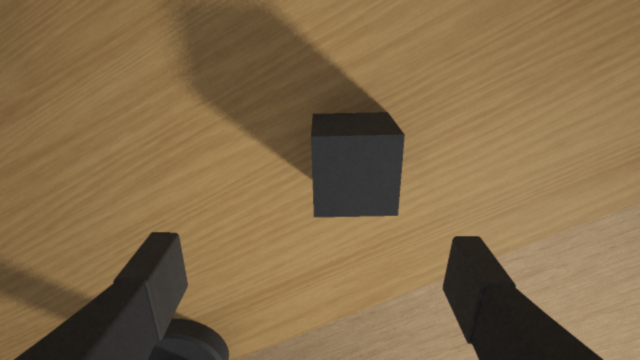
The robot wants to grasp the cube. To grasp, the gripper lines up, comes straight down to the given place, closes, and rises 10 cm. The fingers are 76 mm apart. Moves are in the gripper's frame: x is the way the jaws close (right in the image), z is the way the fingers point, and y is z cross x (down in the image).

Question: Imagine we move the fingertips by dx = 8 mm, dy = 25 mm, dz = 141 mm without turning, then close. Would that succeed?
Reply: No

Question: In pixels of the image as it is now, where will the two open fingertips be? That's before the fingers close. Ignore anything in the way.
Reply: [273, 161] and [383, 163]

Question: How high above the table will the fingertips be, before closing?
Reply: 22 mm

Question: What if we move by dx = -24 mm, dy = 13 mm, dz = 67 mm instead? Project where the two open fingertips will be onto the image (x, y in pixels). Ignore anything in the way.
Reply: [188, 194] and [346, 197]

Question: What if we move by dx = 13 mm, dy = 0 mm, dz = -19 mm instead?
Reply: [209, 310] and [525, 314]
